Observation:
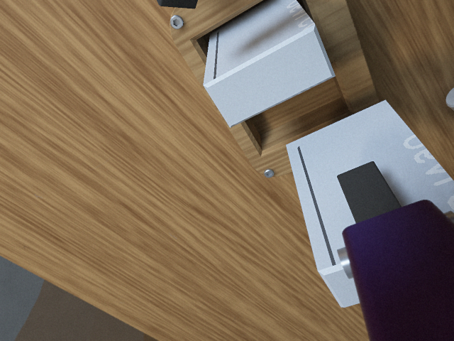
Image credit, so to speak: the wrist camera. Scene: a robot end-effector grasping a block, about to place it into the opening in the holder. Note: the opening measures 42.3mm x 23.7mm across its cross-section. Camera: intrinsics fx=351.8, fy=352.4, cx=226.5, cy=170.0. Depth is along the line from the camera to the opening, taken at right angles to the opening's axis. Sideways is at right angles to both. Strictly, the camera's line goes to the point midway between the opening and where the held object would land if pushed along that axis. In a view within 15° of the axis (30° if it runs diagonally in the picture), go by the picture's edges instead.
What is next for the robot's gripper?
Move the block 12.1 mm to the left. Then slide it straight in.
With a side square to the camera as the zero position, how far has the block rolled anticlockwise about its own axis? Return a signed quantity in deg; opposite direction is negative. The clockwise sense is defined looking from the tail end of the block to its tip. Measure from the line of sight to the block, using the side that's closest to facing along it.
-2
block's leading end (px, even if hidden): (340, 140)
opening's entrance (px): (294, 112)
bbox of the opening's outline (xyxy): [238, 66, 350, 152]
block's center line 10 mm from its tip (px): (348, 155)
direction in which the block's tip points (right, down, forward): [0.00, -0.59, 0.81]
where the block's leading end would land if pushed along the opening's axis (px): (321, 101)
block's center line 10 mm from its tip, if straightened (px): (348, 155)
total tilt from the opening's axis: 0°
